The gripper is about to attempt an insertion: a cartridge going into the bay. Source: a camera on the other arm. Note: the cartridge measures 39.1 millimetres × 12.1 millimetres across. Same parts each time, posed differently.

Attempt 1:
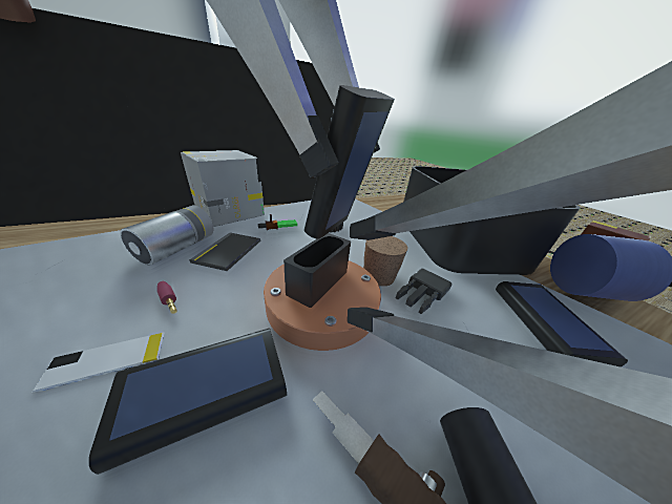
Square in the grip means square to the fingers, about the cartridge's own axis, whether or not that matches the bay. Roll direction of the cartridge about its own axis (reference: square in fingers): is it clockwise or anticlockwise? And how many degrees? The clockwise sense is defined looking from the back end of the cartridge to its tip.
0°
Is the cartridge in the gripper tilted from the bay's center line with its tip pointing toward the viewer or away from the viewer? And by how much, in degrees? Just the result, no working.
11° away
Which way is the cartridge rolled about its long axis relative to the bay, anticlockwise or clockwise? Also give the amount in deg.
0°
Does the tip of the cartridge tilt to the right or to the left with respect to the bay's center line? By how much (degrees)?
12° left
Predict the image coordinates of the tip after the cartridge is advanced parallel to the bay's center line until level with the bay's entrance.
x=325, y=245
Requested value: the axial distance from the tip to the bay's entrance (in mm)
16.6

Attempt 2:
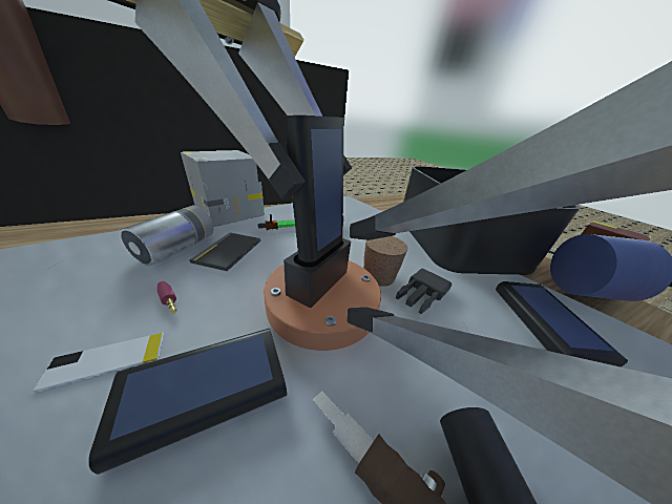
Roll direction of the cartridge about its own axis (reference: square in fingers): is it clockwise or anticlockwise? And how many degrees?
0°
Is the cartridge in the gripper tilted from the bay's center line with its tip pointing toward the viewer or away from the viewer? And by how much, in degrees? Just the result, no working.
3° toward
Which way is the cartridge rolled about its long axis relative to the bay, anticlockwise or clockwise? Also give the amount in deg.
0°
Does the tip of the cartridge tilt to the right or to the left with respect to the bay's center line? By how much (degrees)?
5° right
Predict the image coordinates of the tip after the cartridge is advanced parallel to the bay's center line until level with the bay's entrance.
x=322, y=252
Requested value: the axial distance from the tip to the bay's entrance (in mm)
3.6

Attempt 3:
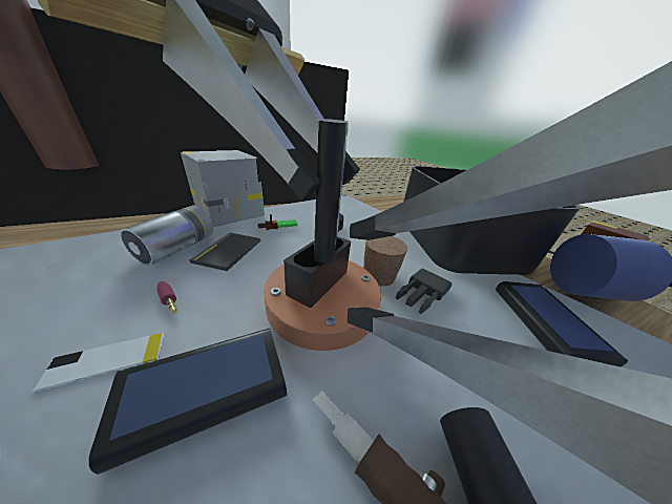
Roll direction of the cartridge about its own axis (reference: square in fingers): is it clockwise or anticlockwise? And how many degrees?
26° anticlockwise
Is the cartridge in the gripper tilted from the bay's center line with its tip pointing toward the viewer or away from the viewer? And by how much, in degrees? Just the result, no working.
0°
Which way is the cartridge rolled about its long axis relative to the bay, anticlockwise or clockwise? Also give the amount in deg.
26° anticlockwise
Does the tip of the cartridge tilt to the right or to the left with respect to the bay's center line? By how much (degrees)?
0°
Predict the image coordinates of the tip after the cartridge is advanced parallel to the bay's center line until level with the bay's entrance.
x=326, y=249
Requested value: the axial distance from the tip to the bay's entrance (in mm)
2.4

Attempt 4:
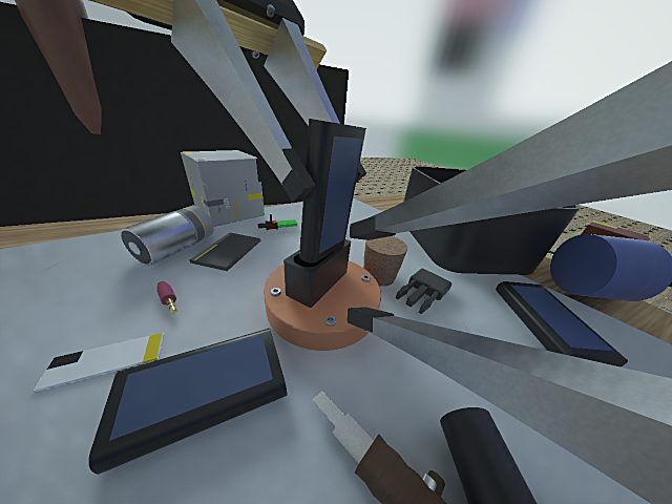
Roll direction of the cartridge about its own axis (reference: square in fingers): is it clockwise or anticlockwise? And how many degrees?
3° anticlockwise
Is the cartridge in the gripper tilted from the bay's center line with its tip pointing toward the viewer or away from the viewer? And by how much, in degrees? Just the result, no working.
2° toward
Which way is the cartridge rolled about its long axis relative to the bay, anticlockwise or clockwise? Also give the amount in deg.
3° clockwise
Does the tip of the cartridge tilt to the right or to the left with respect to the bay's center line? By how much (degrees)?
4° left
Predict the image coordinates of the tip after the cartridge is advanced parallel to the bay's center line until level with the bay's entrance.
x=323, y=251
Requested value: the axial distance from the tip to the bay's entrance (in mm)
1.6

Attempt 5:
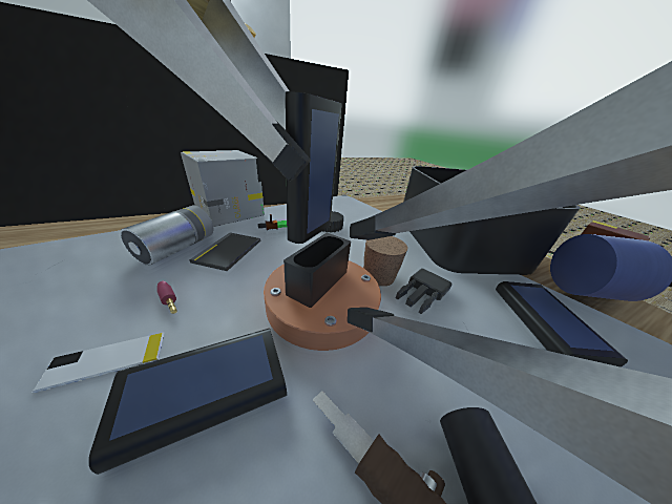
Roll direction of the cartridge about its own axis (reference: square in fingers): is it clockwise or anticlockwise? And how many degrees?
13° clockwise
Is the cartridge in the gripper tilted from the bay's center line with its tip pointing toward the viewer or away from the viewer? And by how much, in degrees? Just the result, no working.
2° toward
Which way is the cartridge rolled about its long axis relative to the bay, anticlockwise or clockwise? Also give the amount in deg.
4° anticlockwise
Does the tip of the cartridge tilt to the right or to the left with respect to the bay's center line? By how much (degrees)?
1° left
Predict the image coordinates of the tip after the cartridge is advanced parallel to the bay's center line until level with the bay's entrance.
x=310, y=245
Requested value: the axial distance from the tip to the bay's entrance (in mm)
10.7

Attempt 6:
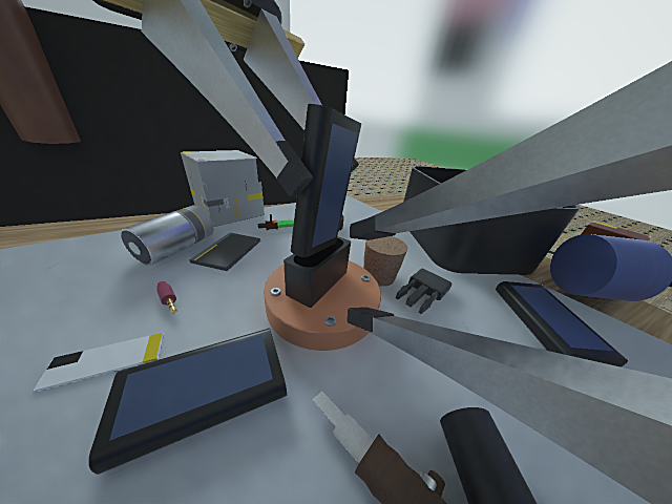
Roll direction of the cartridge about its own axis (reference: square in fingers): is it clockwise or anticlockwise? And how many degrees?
1° clockwise
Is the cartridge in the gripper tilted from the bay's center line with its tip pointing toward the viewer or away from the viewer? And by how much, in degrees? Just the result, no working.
6° toward
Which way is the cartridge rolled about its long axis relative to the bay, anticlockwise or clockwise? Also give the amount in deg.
0°
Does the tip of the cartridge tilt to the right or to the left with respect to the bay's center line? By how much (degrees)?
7° left
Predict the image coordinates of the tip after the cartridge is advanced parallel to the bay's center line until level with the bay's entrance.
x=314, y=253
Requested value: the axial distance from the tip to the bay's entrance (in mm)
5.7
